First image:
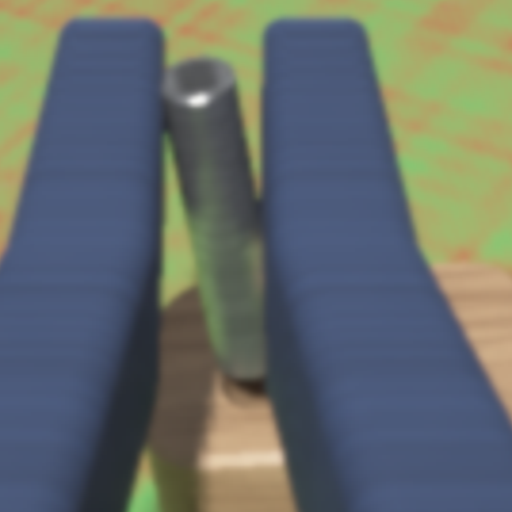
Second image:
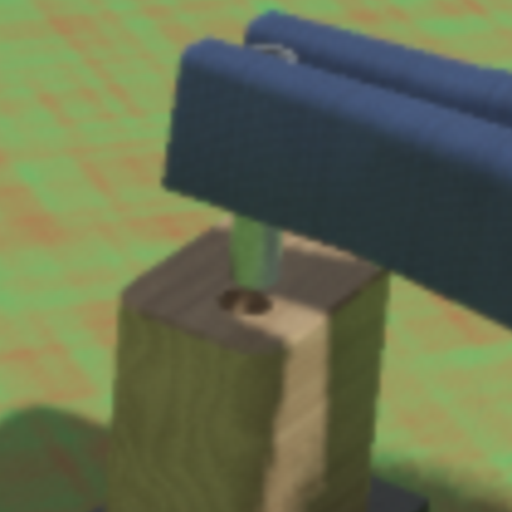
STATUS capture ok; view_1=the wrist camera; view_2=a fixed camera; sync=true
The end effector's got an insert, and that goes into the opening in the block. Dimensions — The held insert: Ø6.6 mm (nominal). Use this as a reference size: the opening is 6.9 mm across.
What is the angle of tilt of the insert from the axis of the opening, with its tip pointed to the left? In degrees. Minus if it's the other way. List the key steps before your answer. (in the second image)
Tip at (254, 274)
10 mm back along its center line: (259, 204)
If it were straight, that would be at (260, 204)
The difference has a component of 0.8 px to the left
At about 7.96 px/mm, that's 0.8 / 7.96 = 0.1 mm
Its upper end leans asin(0.1 / 10) = 1° that way, so its tip points to the right
Final answer: -1
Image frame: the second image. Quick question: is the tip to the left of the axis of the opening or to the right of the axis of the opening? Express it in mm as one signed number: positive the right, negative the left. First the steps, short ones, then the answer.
Tip at (254, 274), opening at (245, 301)
Gap along the axis ≈ 4.3 mm
Pushed straight in, it lands at (251, 304)
Its miss has a component of 6.3 px to the right
Scale that way ≈ 7.85 px/mm
Offset = 6.3 / 7.85 = 0.8 mm
Final answer: +0.8
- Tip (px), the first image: (250, 352)
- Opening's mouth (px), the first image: (258, 380)
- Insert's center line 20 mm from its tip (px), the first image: (215, 177)
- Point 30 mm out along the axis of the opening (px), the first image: (210, 116)
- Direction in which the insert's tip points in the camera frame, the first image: [0.16, 0.85, 0.50]
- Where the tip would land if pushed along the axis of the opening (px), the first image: (257, 387)
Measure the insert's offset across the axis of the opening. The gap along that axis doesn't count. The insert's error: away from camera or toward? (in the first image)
Toward the camera.
